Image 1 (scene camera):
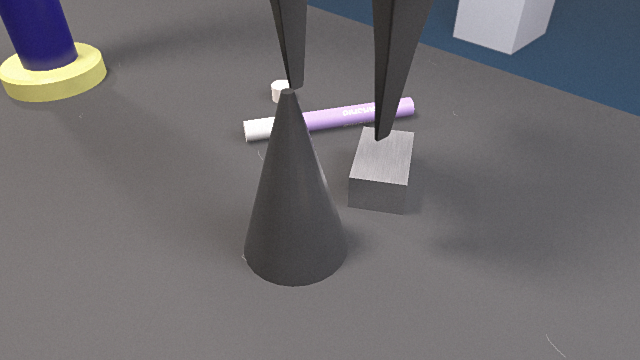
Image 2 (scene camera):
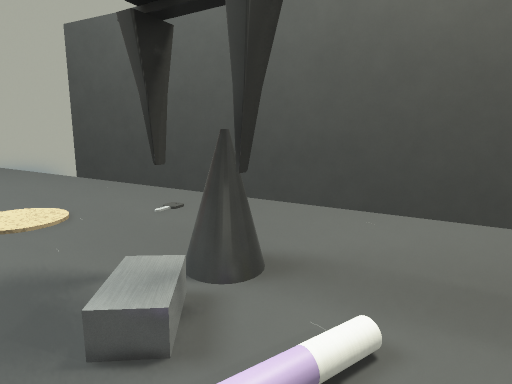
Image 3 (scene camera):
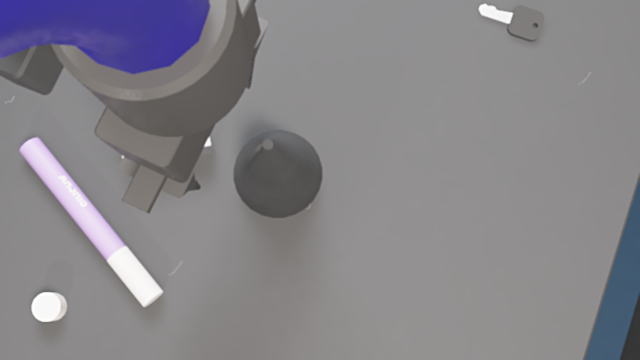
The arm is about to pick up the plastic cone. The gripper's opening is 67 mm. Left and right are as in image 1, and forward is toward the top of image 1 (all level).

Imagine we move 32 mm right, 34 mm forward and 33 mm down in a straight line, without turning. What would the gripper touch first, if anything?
Nothing
